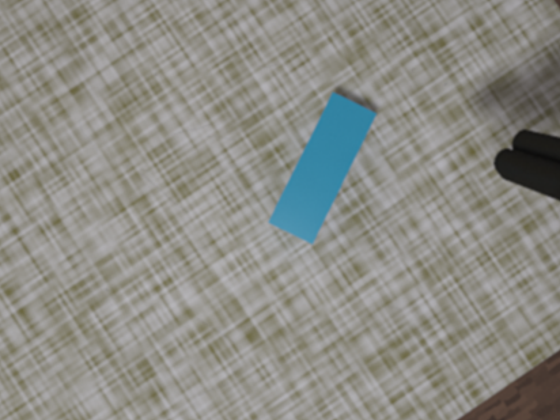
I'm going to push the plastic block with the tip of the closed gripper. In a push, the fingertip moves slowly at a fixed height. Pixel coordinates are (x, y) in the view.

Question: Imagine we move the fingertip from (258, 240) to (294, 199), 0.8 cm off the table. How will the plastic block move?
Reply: It slides along with almost no turn.
